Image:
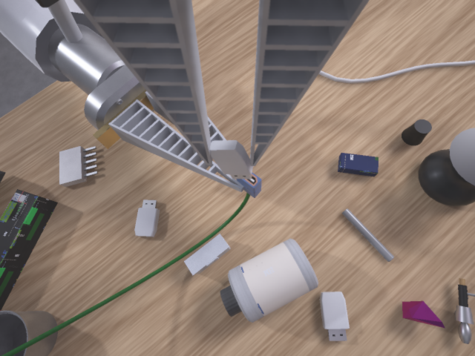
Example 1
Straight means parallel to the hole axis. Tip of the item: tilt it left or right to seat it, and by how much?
Left by 14°

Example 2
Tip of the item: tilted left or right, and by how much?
Right by 14°

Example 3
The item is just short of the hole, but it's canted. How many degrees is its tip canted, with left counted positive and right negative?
-14°

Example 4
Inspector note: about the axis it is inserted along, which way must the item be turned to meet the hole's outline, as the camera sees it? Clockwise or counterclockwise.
clockwise

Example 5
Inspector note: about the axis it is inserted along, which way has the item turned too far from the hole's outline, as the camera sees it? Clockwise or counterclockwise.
counterclockwise

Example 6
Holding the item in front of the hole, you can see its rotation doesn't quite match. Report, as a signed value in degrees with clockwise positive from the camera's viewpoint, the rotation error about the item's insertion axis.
-29 degrees

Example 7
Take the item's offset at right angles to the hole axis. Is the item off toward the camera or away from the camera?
toward the camera

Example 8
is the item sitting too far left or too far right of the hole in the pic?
too far left

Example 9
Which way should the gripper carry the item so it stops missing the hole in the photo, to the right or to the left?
It should carry it to the right.

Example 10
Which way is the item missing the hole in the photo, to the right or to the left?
It's missing it to the left.

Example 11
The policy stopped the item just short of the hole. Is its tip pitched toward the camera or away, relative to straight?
Its tip is pitched toward the camera.

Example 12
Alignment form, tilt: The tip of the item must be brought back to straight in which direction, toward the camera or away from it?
The tip must be brought back 10° away from the camera.

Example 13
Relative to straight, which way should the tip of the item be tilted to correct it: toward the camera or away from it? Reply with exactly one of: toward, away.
away
